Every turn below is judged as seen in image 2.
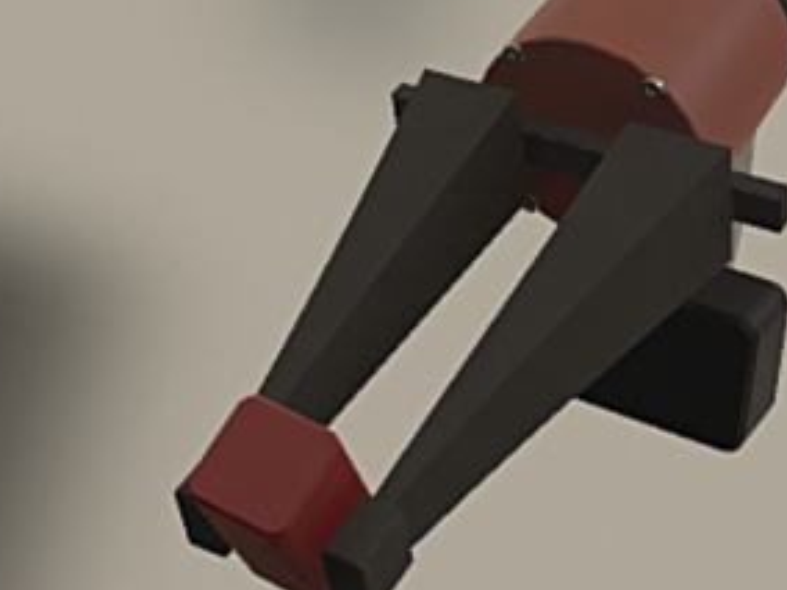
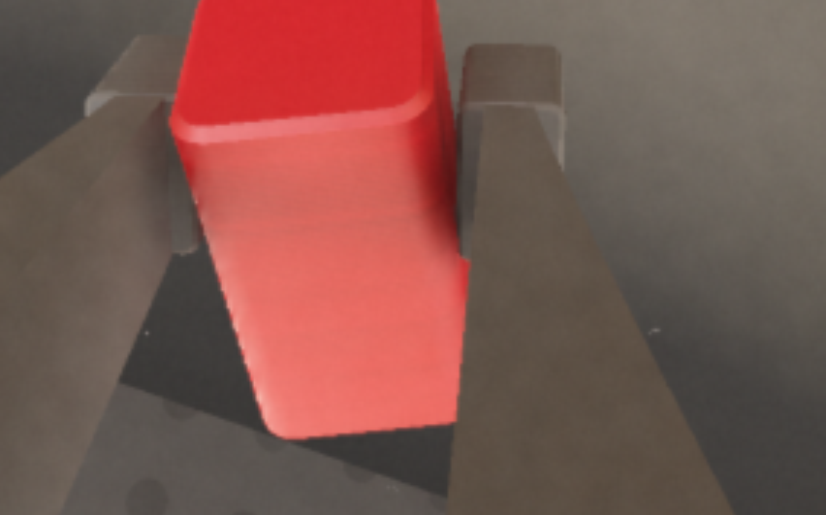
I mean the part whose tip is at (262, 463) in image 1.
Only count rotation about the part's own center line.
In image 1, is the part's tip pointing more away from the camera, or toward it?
Toward
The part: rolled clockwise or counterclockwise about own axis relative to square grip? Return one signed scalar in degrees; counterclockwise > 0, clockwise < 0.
4
